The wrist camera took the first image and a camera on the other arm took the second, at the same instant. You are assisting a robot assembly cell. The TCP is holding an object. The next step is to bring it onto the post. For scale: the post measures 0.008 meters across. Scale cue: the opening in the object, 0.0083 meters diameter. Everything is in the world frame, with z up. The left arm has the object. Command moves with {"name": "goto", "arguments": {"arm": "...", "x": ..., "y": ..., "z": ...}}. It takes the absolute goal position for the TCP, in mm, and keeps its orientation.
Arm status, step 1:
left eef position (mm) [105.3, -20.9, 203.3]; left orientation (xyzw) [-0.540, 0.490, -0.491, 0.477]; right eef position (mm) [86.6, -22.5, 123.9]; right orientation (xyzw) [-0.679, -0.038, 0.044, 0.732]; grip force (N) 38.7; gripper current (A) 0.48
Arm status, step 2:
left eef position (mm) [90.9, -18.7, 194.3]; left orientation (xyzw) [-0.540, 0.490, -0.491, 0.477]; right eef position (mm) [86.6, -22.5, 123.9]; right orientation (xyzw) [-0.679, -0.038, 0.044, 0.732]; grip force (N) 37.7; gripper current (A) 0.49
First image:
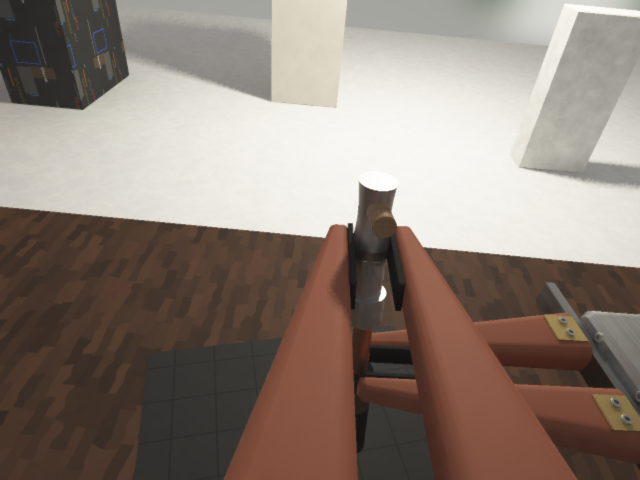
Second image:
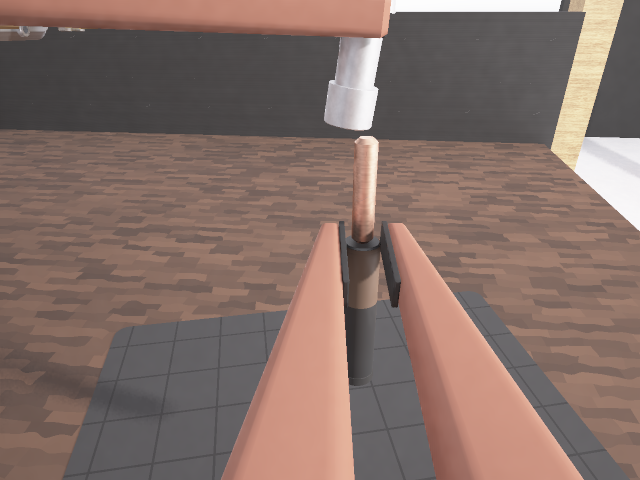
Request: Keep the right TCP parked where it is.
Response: {"name": "goto", "arguments": {"arm": "right", "x": 86.6, "y": -22.5, "z": 123.9}}

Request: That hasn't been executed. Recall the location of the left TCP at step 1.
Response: [105.3, -20.9, 203.3]
